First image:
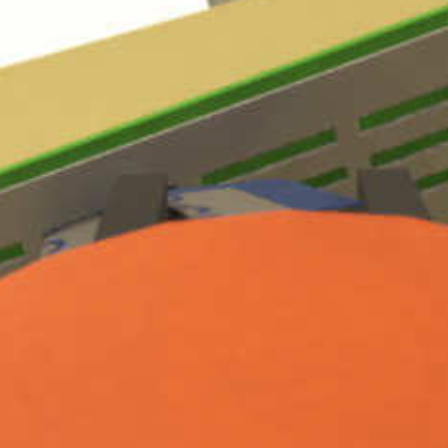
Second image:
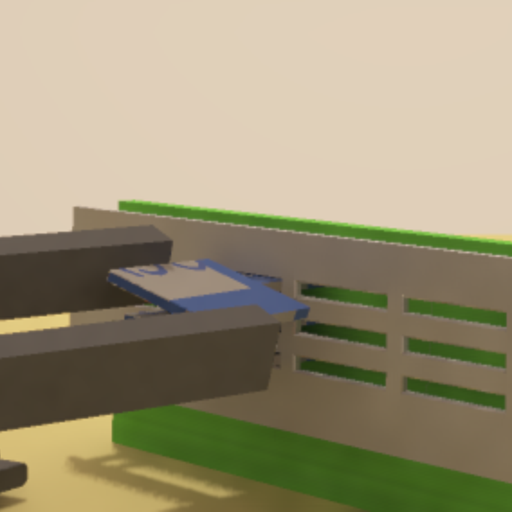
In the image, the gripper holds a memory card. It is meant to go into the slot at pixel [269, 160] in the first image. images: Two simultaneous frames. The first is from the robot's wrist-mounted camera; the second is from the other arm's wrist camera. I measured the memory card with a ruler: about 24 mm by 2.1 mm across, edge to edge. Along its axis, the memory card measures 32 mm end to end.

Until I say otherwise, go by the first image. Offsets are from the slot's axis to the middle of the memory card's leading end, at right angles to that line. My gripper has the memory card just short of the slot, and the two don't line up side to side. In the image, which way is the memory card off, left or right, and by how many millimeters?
Left, 11 mm
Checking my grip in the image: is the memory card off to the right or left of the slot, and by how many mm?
Left, 11 mm
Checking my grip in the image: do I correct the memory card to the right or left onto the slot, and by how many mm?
Right, 11 mm
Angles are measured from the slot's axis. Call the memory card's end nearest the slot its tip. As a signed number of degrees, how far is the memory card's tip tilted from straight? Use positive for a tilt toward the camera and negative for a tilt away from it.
-2°
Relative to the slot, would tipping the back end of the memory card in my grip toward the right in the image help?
No
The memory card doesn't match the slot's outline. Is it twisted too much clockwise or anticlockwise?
clockwise
